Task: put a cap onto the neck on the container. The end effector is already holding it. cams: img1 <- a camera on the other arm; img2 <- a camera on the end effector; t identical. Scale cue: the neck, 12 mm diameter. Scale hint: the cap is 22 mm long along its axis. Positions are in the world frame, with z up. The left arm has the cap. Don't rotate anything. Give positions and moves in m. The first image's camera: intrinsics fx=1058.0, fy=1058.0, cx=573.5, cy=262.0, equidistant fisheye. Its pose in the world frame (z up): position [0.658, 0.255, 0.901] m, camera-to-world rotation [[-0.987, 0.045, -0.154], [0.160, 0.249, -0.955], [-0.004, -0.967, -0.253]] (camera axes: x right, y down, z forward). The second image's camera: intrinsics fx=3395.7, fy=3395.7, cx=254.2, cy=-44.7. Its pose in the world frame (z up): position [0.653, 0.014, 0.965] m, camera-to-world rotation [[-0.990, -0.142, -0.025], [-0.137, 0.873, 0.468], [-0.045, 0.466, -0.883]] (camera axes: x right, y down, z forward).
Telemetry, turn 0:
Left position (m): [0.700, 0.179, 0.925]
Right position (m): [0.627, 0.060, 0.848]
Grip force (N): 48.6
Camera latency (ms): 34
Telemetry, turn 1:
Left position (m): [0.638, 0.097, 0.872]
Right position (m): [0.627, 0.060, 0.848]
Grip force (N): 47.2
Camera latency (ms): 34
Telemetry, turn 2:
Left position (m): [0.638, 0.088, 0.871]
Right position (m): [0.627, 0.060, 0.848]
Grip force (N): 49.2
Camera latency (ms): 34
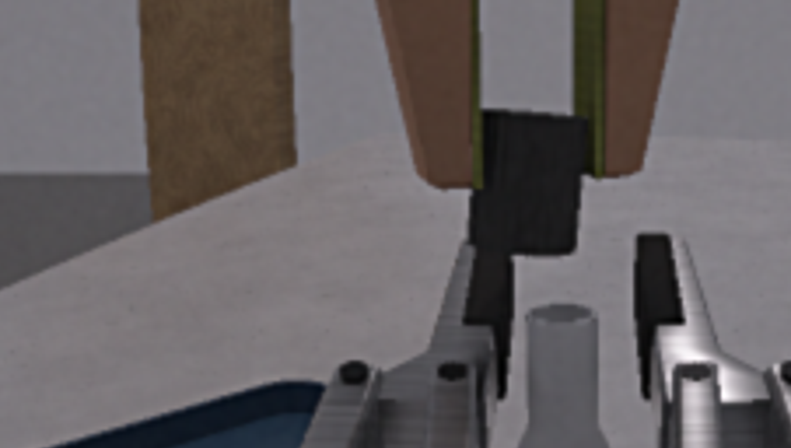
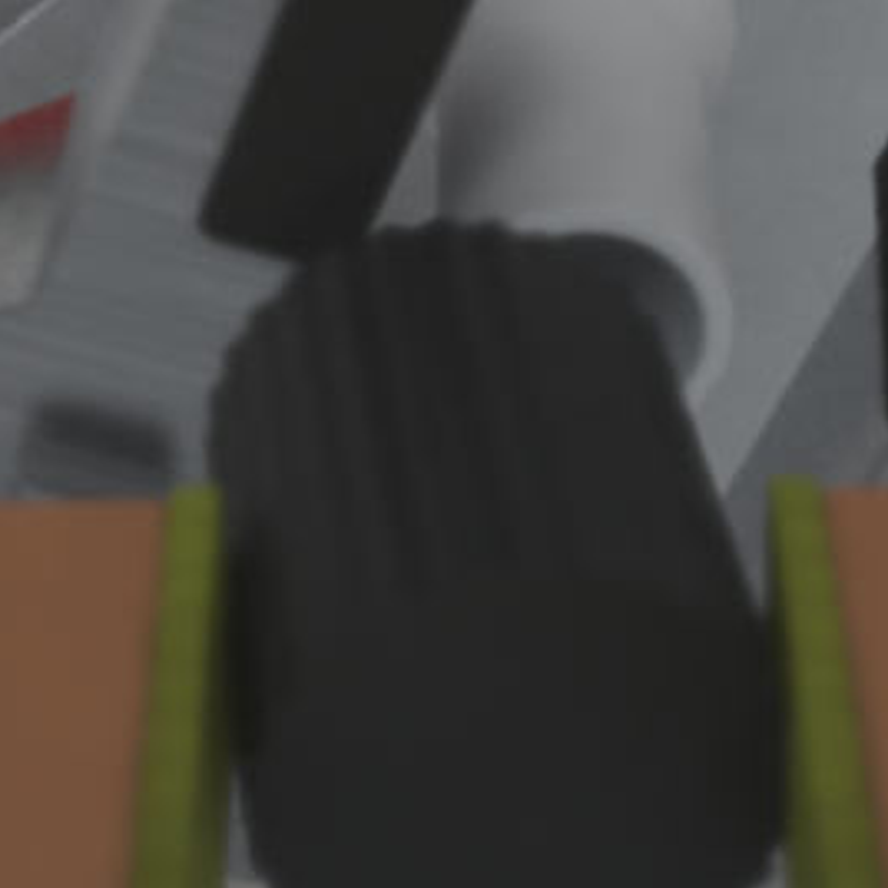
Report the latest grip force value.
49.2 N

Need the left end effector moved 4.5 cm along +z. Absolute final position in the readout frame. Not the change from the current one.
[0.638, 0.088, 0.916]

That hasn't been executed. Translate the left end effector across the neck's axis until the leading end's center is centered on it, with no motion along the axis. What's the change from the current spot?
[-0.006, 0.002, 0.000]
